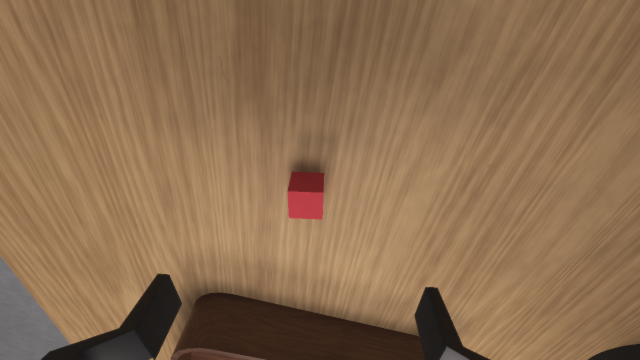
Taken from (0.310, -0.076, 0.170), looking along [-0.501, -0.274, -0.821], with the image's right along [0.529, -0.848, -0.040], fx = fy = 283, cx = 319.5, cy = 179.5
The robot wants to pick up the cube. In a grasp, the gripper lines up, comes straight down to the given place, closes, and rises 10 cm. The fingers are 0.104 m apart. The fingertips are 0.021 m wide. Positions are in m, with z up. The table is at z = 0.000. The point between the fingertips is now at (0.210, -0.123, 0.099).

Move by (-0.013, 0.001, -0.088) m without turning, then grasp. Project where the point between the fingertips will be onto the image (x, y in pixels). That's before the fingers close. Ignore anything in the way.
(299, 191)

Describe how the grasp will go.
It's held firmly, and lifts cleanly.
